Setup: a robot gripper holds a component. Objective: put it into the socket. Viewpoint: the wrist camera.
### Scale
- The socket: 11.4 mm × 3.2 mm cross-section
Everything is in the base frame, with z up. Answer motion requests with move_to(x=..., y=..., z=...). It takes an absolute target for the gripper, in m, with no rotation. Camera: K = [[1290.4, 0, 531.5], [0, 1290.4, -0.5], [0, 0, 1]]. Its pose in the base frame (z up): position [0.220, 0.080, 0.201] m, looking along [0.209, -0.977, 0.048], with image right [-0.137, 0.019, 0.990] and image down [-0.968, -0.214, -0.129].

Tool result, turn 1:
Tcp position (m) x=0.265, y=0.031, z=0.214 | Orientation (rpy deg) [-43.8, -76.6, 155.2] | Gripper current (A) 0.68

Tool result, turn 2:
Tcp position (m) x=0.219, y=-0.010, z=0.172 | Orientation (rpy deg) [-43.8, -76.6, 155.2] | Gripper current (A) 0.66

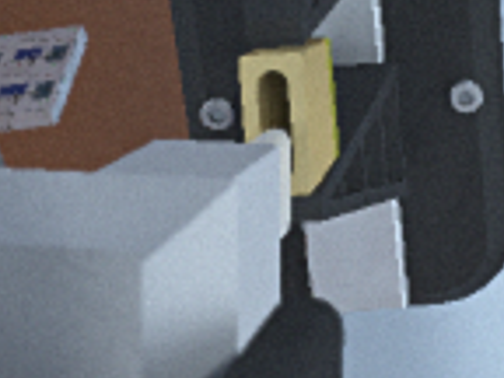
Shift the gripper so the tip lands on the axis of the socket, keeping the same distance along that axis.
move_to(x=0.224, y=-0.009, z=0.172)
